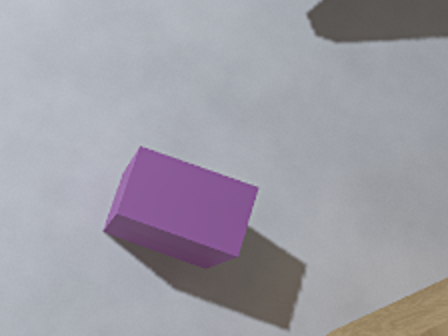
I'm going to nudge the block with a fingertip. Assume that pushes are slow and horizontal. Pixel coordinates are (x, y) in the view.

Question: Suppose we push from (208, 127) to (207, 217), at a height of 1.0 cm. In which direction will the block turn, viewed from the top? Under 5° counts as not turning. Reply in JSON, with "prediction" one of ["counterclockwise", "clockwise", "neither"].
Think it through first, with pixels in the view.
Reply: In the view, it goes mostly down.
The center of mass is at (174, 211). Projected to the push's height, it's at (167, 216).
The push's line passes right of the center of mass.
Pushing down, right of the center of mass, turns it clockwise.
Answer: {"prediction": "clockwise"}
